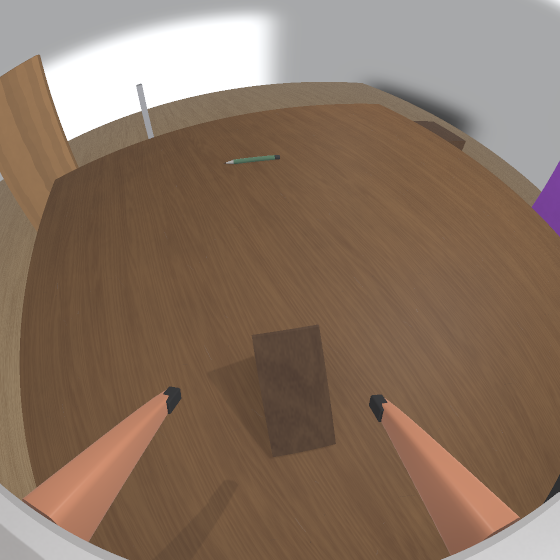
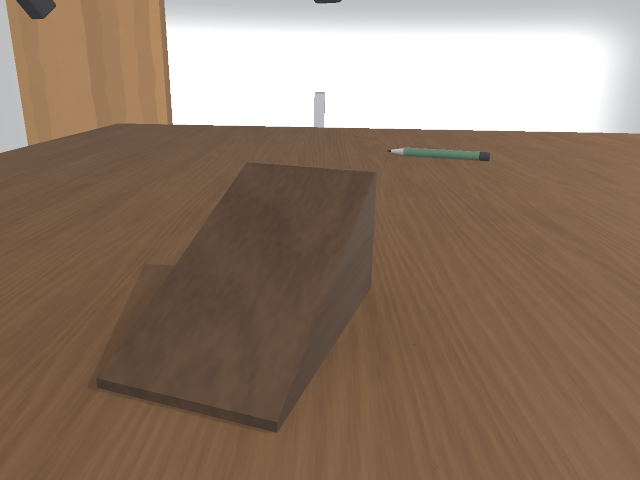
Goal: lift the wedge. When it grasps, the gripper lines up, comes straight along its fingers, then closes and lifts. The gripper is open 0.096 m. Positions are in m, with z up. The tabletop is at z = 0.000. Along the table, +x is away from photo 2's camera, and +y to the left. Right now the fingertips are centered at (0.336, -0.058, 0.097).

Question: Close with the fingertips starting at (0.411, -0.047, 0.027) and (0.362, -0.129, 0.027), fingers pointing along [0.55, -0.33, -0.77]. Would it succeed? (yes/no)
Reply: yes
